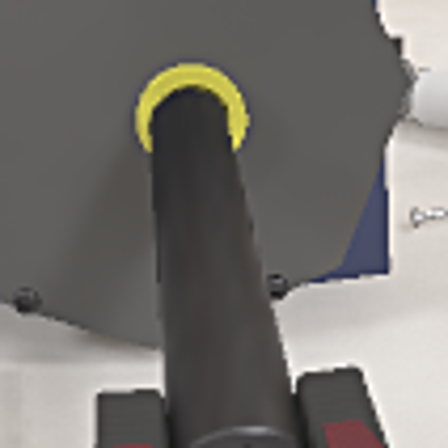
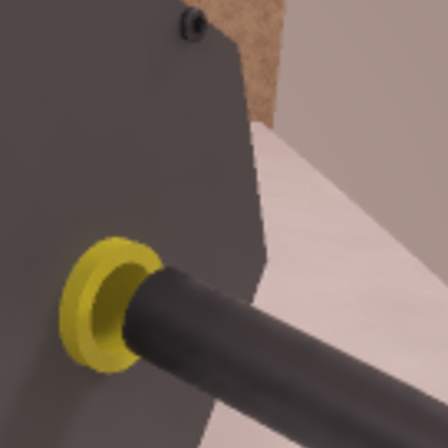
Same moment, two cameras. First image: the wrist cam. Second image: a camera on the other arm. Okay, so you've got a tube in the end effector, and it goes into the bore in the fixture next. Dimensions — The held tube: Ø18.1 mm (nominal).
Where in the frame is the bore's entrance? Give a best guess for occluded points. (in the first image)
[191, 121]
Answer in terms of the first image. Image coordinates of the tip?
[187, 124]
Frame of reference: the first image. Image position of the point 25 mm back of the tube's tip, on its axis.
[195, 173]
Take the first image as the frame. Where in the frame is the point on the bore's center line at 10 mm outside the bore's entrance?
[192, 133]
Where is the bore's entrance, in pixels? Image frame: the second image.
[123, 308]
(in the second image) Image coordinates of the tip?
[154, 311]
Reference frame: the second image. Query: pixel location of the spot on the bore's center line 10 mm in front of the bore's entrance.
[162, 321]
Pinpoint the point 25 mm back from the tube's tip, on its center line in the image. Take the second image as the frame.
[258, 365]
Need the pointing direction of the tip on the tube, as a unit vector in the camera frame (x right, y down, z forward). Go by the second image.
[-0.65, -0.41, 0.64]
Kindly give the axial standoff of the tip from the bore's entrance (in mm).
8.5
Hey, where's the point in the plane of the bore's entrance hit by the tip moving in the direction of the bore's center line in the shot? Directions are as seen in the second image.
[120, 300]
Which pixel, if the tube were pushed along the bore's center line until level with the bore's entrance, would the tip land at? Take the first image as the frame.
[187, 114]
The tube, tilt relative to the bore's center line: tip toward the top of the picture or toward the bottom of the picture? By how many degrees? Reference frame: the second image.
8 deg up
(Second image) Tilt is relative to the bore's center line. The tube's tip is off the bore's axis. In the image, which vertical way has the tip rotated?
Up
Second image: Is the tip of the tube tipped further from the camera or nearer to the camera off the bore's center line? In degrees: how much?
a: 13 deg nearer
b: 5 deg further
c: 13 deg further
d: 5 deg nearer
d
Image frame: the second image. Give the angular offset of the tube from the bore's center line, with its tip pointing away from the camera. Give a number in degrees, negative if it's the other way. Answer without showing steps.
-5
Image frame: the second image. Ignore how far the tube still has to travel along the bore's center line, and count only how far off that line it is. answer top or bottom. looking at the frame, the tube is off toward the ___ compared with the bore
top
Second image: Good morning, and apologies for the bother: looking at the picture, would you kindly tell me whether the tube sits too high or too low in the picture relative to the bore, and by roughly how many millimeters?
Too high, by 1.4 mm
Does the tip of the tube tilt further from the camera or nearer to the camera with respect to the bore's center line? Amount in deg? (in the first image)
9 deg nearer
